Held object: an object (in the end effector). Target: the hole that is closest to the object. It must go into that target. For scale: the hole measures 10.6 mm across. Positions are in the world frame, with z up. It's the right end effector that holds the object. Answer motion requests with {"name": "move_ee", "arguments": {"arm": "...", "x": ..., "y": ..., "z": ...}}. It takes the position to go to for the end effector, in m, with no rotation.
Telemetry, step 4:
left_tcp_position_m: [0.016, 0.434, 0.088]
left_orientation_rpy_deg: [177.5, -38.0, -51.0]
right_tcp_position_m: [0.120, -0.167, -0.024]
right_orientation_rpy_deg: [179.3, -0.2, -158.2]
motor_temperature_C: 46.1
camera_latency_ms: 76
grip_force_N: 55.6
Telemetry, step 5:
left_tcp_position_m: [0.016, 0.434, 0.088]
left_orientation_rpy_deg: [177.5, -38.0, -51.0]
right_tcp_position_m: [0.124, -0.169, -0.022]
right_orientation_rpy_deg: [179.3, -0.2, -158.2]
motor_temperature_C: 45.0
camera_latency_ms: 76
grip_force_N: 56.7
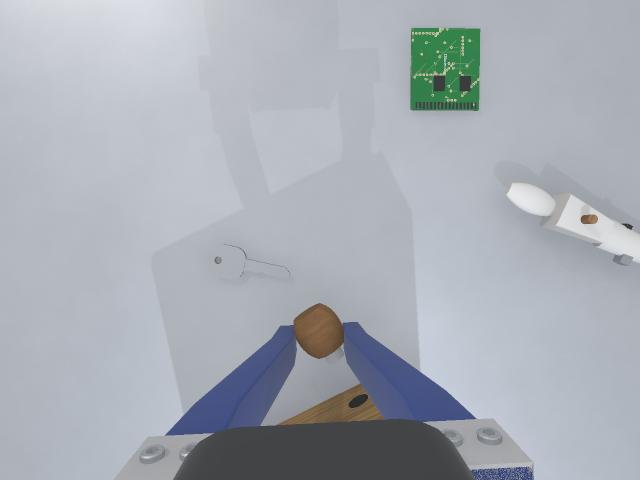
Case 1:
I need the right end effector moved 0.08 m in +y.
{"name": "move_ee", "arguments": {"arm": "right", "x": 0.124, "y": -0.089, "z": -0.022}}
